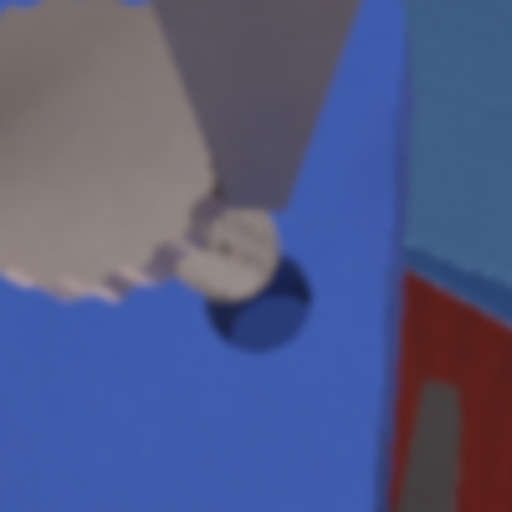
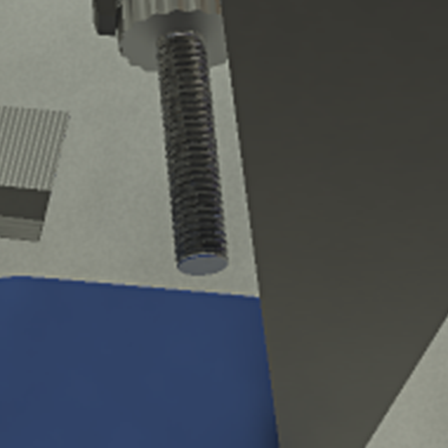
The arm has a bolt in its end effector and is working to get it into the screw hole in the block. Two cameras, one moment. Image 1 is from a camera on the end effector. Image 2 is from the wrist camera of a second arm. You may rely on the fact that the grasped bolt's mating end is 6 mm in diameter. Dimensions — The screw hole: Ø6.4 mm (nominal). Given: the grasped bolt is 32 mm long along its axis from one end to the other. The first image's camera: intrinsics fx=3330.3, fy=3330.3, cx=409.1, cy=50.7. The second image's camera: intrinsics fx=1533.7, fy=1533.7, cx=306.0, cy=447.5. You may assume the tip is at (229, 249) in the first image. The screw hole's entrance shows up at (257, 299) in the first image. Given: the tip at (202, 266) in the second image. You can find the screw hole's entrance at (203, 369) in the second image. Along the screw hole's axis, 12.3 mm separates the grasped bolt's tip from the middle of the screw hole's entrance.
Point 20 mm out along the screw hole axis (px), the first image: (231, 243)
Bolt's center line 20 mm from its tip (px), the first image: (137, 183)
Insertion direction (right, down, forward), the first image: [0.03, 0.22, 0.97]
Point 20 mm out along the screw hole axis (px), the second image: (214, 199)
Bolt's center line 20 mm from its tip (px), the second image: (186, 102)
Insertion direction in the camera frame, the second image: [-0.04, 0.96, -0.29]
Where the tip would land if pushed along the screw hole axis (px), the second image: (195, 371)
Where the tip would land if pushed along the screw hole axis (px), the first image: (245, 283)
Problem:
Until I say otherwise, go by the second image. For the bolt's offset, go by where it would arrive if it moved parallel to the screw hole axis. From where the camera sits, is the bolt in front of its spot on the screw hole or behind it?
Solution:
behind
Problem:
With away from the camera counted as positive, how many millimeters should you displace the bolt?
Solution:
-0.9 mm
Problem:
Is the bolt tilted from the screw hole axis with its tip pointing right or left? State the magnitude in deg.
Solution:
9 degrees right
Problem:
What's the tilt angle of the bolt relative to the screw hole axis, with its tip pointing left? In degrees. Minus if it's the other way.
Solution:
-9
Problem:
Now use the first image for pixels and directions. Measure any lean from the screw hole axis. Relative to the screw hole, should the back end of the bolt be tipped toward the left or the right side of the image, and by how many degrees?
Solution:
Toward the right side, 9 degrees
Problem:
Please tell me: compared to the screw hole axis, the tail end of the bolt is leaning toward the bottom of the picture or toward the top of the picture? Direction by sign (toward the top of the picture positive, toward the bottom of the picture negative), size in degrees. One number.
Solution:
0
